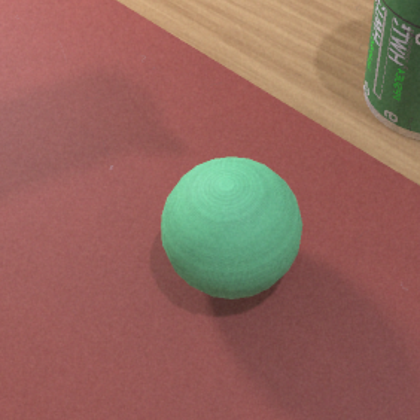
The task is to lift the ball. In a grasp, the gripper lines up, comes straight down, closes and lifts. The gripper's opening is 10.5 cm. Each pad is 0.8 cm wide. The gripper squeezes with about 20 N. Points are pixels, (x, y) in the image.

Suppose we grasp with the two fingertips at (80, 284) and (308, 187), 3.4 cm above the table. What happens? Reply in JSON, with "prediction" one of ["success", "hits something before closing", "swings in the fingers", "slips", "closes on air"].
{"prediction": "success"}
